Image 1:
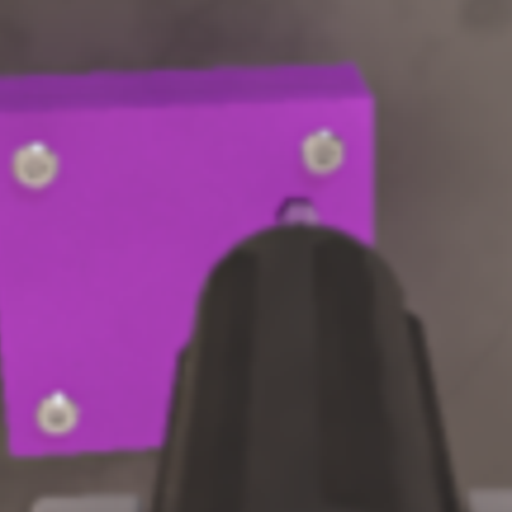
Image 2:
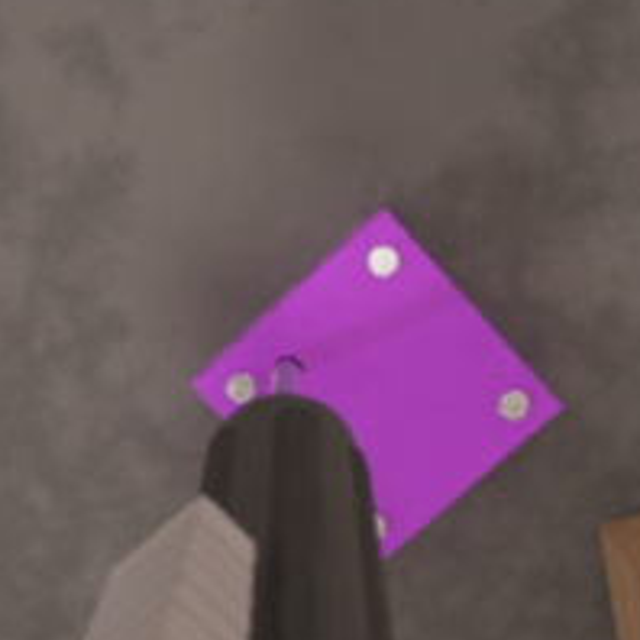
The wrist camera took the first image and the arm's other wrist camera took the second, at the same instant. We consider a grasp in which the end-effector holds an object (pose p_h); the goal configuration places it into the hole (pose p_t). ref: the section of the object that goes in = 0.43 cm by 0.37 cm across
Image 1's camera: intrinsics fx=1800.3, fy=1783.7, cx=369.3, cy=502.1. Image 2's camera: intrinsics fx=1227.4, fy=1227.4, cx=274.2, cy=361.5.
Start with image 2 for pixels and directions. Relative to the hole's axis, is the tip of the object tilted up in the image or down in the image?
Up
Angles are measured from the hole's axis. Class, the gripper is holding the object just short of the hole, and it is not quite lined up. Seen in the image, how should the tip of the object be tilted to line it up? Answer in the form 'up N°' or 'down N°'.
down 9°
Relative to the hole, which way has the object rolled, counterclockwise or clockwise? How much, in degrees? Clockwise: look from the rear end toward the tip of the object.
Can't tell exactly from this view: probably between 9° clockwise and 19° counterclockwise. A closer look or another angle would help.
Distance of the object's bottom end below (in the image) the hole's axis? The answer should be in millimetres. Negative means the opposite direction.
0.1
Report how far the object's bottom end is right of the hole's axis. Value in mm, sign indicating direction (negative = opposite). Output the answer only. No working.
-0.2
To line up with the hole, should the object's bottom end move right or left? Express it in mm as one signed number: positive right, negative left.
0.2
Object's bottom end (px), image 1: (299, 219)
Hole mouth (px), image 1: (296, 215)
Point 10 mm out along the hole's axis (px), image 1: (309, 249)
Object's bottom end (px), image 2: (286, 372)
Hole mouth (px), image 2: (288, 369)
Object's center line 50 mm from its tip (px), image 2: (283, 515)
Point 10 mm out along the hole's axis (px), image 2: (286, 381)
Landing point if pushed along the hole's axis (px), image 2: (286, 370)
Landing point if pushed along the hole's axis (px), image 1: (297, 213)
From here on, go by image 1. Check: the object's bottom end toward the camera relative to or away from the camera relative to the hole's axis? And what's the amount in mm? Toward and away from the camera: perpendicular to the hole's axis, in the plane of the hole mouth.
Toward, 0.2 mm
